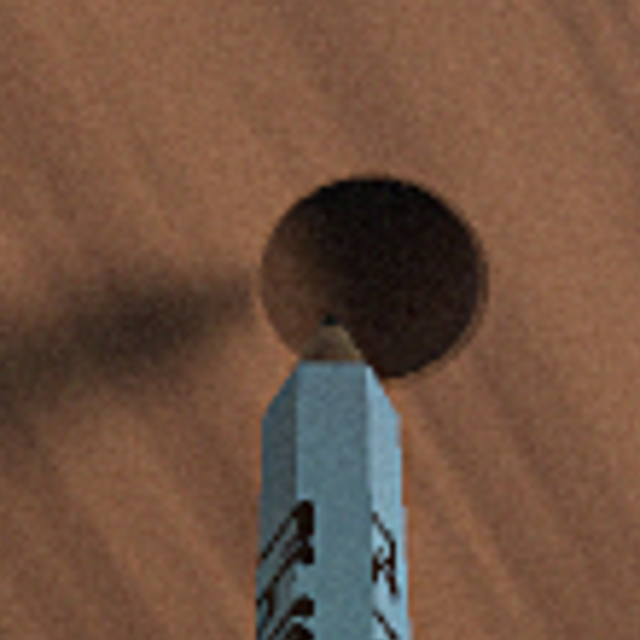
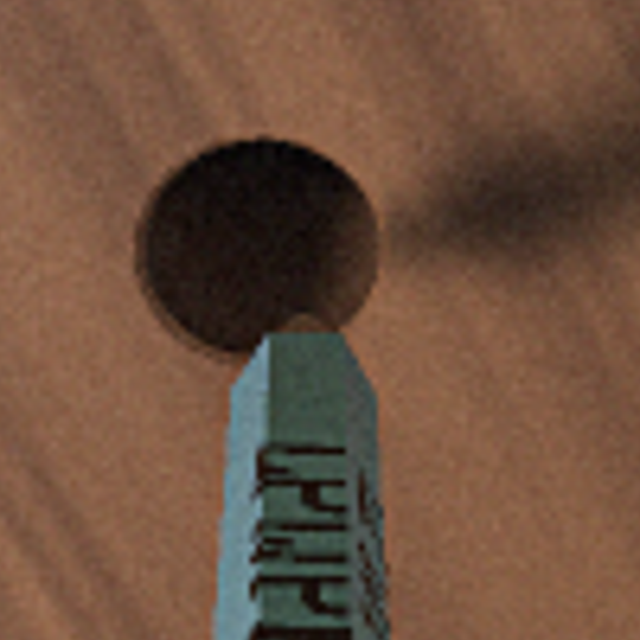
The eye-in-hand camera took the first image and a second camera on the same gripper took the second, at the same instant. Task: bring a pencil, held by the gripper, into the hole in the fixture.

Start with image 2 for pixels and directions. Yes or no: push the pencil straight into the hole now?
No. Tilt the pencil's back end 4.3 deg farther from the camera, pivoting on its leading end. Move the pencil 3.0 mm left. Then push it straight in.
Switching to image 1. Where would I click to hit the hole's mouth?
[369, 284]
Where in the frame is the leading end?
[330, 319]
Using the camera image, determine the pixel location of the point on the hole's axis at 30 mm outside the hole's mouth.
[374, 451]
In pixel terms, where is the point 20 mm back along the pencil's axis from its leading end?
[331, 453]
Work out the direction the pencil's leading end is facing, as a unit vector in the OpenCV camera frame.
[-0.01, -0.54, 0.84]
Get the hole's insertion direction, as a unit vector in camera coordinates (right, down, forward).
[0.00, -0.47, 0.88]
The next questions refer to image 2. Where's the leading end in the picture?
[304, 315]
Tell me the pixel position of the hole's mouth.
[262, 253]
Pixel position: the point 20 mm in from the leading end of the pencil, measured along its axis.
[303, 423]
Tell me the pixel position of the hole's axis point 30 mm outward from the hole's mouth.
[257, 439]
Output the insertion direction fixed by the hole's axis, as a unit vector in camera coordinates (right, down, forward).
[0.00, -0.44, 0.90]
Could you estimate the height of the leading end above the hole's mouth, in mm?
9.1
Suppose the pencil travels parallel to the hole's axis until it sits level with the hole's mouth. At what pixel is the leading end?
[304, 264]
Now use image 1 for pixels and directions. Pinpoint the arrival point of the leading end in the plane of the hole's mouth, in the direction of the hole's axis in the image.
[330, 274]
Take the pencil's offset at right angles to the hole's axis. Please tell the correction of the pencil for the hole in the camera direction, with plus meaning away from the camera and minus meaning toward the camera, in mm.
+0.9 mm
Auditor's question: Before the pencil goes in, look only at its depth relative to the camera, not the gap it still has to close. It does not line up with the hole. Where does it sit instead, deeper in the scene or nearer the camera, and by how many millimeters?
Nearer the camera, 0.9 mm
